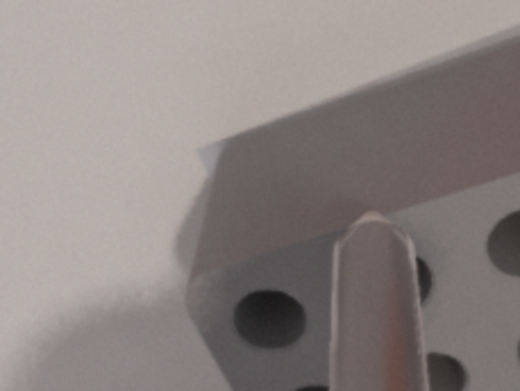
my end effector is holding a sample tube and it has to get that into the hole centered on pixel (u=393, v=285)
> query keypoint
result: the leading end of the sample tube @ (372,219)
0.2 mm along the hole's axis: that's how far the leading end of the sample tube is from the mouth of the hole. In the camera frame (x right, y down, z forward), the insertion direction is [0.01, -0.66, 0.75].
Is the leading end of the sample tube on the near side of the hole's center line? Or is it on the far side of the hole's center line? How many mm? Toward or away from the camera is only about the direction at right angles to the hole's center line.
Near side, 12.1 mm
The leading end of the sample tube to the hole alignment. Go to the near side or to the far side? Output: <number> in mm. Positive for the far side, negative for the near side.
12.1
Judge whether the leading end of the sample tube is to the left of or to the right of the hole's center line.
Left
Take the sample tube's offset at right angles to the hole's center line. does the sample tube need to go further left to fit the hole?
no
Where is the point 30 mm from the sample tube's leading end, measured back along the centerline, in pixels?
(377,342)
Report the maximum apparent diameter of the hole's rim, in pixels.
76 px
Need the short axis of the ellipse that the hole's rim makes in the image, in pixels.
63 px
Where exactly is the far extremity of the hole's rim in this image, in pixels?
(395,316)
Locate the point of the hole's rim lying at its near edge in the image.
(392,252)
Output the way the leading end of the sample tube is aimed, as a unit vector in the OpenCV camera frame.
[0.01, -0.66, 0.75]
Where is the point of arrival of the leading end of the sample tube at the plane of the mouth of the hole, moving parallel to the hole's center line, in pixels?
(372,218)
